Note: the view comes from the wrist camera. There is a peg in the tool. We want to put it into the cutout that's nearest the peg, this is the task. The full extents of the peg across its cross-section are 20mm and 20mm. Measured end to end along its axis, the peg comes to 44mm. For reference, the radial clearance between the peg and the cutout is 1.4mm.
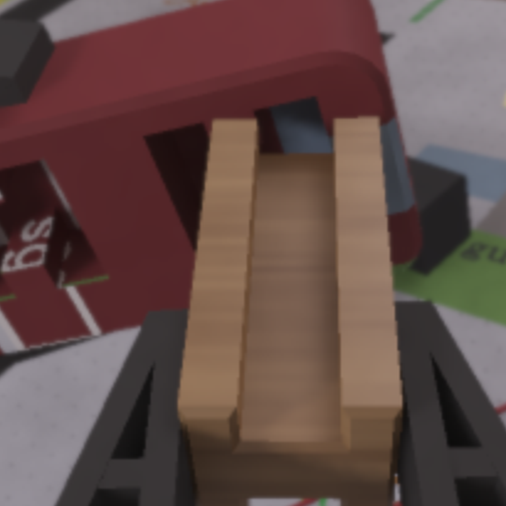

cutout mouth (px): [252, 183]
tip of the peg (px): [297, 178]
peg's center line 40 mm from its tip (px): [292, 437]
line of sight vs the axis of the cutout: 39°
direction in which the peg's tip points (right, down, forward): [0.04, -0.69, 0.72]
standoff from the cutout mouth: 3.2 mm
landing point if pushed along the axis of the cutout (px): [296, 163]
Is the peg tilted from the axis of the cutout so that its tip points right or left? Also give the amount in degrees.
right, 3°
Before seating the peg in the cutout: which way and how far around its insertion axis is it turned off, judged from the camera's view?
clockwise 13°
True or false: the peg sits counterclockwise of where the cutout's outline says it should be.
False.
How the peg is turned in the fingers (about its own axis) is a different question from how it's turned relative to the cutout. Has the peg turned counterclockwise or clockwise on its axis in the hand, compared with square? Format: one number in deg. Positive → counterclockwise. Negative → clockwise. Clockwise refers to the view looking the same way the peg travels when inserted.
0
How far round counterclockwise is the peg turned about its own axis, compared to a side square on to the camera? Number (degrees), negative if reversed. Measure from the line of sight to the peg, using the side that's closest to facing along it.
+2
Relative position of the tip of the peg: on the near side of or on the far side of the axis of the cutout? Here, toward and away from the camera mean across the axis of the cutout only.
near side
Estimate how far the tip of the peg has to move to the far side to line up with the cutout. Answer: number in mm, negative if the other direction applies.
+3.3
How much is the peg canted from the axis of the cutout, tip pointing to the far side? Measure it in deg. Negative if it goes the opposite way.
-1
